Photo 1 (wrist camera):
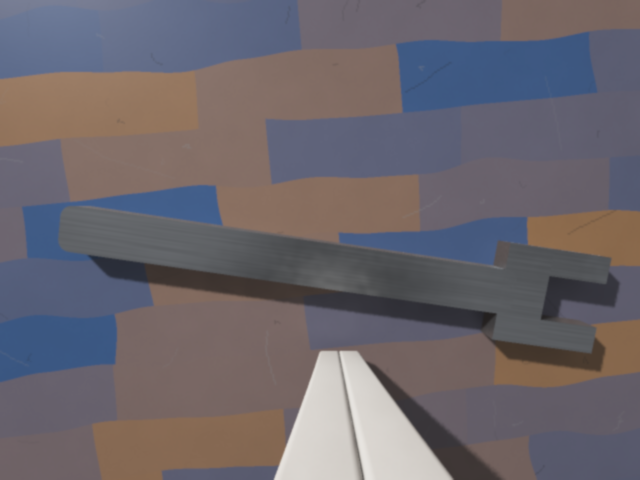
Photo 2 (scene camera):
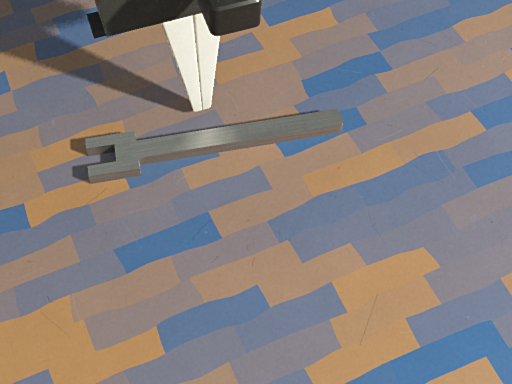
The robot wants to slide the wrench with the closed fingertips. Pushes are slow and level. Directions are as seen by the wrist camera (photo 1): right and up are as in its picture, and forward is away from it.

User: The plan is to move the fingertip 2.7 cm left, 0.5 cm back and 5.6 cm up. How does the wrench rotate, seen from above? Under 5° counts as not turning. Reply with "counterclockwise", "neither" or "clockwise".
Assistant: clockwise

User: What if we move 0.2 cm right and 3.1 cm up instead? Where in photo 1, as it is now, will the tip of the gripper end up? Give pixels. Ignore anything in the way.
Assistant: [344, 271]

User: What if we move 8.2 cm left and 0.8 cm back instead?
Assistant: [100, 362]
